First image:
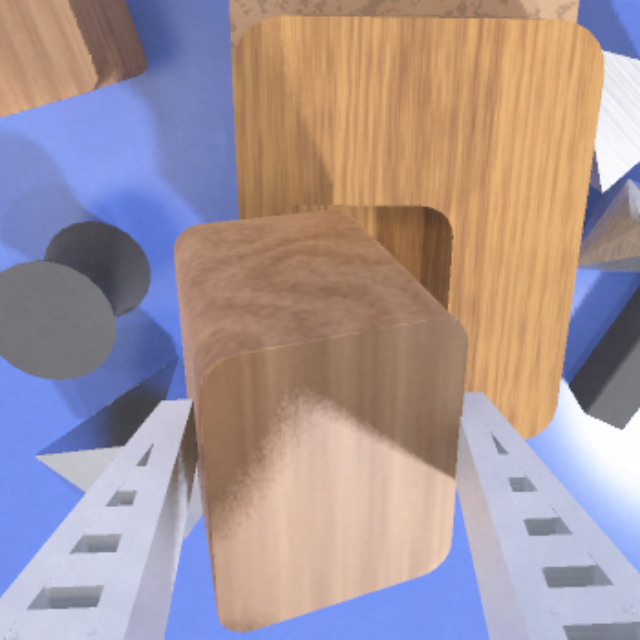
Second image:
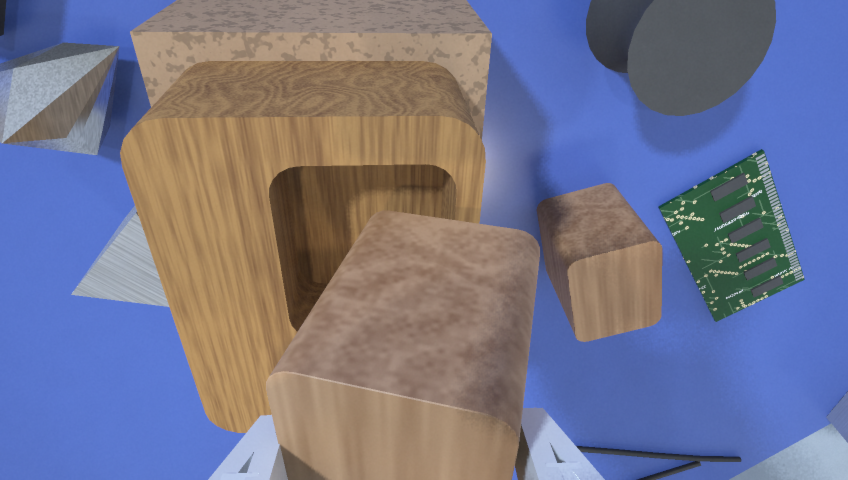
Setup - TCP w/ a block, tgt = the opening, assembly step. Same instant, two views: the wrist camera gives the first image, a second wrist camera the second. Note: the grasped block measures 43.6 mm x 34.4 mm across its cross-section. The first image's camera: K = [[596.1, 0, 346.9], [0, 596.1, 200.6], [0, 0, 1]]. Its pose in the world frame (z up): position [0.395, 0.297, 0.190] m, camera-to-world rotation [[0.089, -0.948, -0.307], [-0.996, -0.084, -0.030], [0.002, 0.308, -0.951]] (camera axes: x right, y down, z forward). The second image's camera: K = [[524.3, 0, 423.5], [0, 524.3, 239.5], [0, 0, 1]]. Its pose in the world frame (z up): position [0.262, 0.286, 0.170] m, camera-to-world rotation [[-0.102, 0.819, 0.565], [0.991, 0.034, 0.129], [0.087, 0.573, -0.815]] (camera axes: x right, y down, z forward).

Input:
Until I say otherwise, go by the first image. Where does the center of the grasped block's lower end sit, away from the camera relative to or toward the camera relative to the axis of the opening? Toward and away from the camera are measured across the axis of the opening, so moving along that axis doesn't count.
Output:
toward

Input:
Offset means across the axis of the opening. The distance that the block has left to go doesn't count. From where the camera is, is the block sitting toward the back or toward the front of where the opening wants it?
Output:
front

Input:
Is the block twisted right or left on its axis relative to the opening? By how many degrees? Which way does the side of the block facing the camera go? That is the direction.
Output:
0 degrees

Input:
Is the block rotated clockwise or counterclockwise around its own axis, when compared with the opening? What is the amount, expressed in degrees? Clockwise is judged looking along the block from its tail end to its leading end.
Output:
0 degrees

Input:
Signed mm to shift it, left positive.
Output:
-17.2 mm

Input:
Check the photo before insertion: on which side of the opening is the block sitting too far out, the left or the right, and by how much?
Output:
The left, 17.2 mm

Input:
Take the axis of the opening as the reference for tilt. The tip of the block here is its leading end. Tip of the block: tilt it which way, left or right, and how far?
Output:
19° to the right

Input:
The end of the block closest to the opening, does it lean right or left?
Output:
It leans left.
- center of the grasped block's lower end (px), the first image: (272, 321)
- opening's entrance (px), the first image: (358, 310)
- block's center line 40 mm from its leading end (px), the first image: (336, 466)
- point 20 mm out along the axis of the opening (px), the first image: (360, 363)
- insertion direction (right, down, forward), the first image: [0.00, -0.31, 0.95]
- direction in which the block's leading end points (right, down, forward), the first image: [-0.33, -0.31, 0.89]
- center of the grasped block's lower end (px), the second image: (447, 305)
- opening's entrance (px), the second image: (367, 260)
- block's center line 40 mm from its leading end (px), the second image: (393, 474)
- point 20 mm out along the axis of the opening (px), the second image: (367, 322)
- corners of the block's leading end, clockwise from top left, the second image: (366, 206), (543, 232), (516, 390), (374, 361)
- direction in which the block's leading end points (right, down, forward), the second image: [0.24, -0.54, 0.81]
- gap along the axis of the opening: 11.9 mm
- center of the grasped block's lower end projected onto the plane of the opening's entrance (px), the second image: (441, 271)
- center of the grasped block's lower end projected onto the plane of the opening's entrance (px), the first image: (279, 293)
